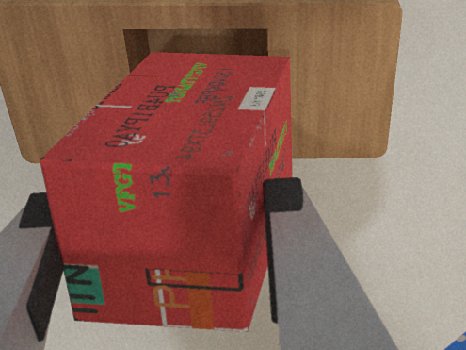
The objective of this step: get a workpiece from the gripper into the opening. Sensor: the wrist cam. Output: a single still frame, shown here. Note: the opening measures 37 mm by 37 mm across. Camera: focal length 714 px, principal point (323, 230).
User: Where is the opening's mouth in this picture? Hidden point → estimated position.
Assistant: (201, 91)

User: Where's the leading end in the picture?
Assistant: (225, 119)

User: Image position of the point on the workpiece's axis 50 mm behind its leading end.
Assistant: (172, 211)

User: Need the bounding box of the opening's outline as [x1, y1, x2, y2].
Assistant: [122, 28, 269, 148]

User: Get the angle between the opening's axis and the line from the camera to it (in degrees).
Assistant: 31 degrees

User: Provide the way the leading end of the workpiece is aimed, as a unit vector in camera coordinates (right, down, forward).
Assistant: [0.10, -0.50, 0.86]

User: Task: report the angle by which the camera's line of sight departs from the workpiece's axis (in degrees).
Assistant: 25 degrees

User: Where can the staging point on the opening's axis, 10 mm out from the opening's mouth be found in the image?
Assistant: (199, 111)

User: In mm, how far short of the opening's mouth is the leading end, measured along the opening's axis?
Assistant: 14.5 mm

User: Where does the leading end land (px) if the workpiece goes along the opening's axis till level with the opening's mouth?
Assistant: (227, 90)

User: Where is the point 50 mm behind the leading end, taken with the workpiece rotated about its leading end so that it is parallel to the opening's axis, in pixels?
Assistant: (219, 251)

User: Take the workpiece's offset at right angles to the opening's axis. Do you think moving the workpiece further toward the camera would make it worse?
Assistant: Yes

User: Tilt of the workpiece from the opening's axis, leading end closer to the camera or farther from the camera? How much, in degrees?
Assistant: Farther, 10 degrees

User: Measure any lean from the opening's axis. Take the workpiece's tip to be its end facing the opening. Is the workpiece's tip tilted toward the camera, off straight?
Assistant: No.

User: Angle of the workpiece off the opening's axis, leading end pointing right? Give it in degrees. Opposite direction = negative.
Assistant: +12

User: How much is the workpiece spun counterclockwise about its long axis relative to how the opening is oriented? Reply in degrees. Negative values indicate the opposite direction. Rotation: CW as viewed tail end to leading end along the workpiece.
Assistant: +2
